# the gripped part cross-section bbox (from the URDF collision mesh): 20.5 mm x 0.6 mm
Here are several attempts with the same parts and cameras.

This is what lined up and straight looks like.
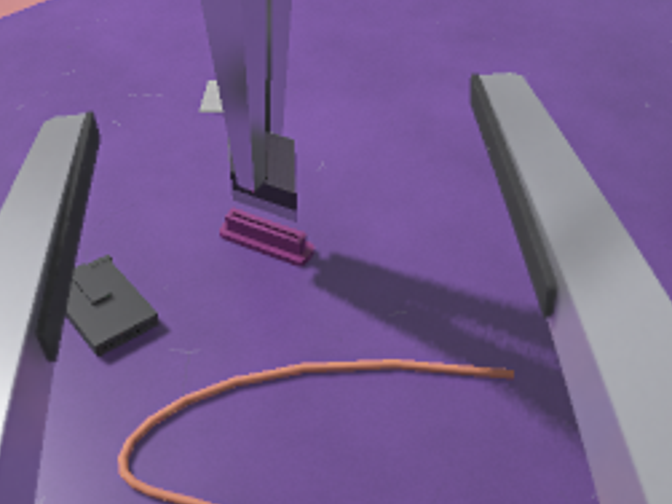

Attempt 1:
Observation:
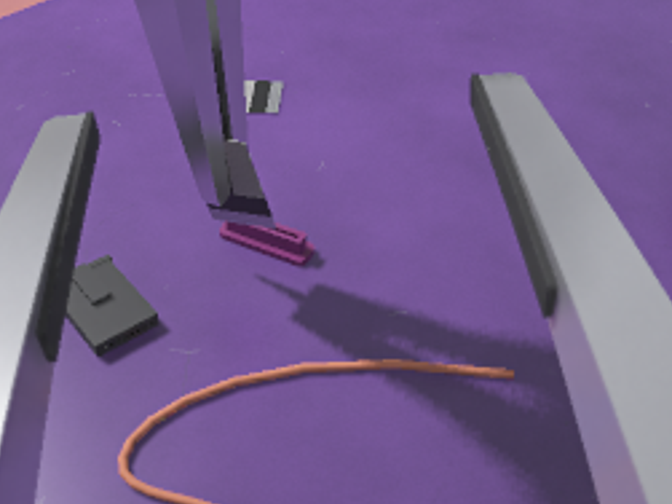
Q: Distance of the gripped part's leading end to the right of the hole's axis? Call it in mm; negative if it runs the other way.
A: -5.8

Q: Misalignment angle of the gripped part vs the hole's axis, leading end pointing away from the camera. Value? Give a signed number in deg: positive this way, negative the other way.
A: -4

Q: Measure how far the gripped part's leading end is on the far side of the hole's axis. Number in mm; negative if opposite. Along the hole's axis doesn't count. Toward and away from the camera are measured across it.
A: -10.2

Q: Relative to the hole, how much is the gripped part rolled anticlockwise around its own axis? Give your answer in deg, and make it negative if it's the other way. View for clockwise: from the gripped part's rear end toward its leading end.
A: 0

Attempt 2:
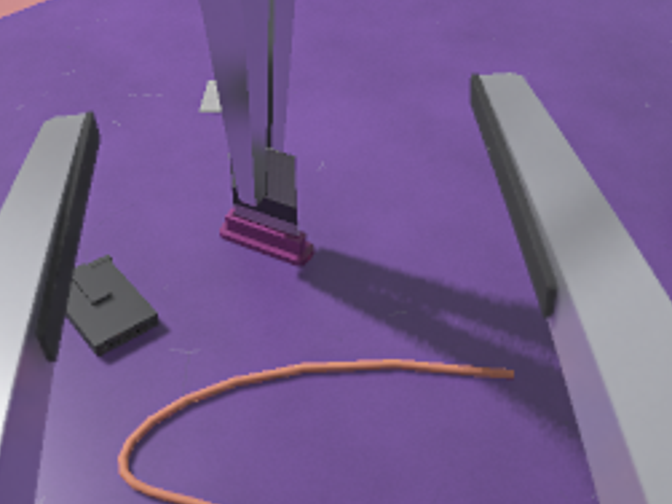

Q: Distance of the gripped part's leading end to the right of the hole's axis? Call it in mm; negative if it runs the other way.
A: 0.1

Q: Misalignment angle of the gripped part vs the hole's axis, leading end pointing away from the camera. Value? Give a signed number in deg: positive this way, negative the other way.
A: 0

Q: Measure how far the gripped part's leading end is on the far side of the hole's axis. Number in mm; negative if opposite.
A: 0.0

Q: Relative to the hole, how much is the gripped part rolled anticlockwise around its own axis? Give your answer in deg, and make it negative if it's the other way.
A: 0

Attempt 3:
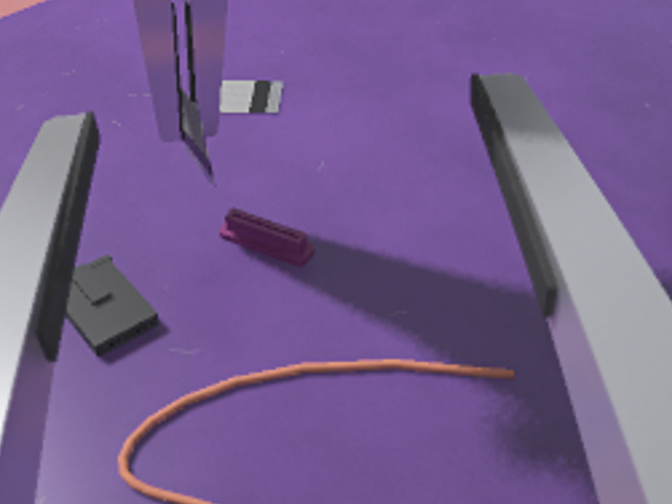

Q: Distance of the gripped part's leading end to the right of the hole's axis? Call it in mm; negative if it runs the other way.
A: -17.1

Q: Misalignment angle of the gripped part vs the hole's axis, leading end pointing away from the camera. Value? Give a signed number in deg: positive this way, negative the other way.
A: 2

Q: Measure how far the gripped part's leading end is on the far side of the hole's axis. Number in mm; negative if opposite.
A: 16.4

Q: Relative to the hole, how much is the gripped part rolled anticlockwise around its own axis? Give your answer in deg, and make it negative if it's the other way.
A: -32

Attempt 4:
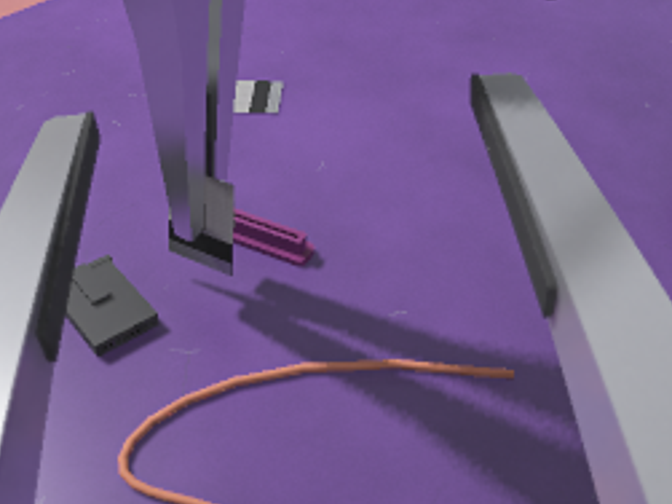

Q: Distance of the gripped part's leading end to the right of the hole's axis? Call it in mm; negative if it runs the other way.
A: -18.8

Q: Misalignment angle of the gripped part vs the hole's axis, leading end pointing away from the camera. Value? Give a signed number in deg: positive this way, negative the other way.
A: -9

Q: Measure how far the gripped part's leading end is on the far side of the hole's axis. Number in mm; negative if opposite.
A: -13.9

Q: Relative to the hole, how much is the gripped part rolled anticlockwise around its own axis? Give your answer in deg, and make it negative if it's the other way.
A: -2

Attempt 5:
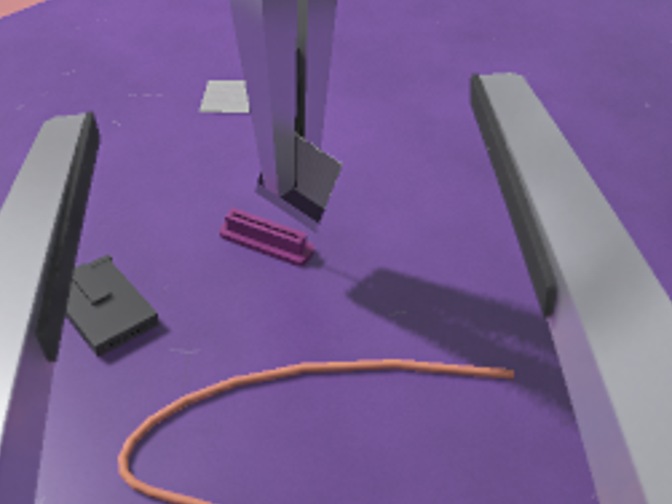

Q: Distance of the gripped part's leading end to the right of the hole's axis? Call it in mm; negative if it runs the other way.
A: 5.7

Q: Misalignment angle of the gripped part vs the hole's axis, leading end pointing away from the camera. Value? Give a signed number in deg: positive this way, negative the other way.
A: 10

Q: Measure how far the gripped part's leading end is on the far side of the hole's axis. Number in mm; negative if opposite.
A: -3.7

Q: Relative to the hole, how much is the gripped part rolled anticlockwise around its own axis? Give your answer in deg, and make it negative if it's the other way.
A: -4

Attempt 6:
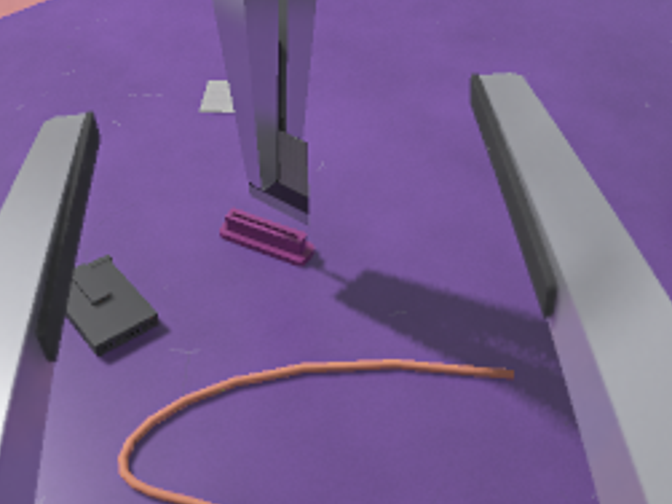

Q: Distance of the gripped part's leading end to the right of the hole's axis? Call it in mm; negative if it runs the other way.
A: 4.0

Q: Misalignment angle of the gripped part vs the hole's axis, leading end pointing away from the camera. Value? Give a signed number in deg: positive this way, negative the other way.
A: 1

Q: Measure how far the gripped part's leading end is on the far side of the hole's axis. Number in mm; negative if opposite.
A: -4.9

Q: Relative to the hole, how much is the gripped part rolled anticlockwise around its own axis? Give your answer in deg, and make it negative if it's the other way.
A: -10

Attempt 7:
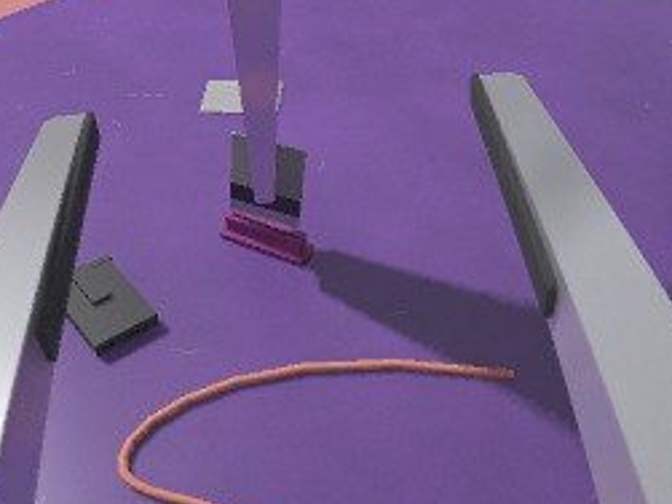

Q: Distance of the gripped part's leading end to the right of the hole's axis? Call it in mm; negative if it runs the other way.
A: -0.3

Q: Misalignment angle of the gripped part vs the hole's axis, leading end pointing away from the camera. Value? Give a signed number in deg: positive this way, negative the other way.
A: 4

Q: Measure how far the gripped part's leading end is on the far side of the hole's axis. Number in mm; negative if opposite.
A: 0.1

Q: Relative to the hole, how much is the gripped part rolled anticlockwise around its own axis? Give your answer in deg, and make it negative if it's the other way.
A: 10
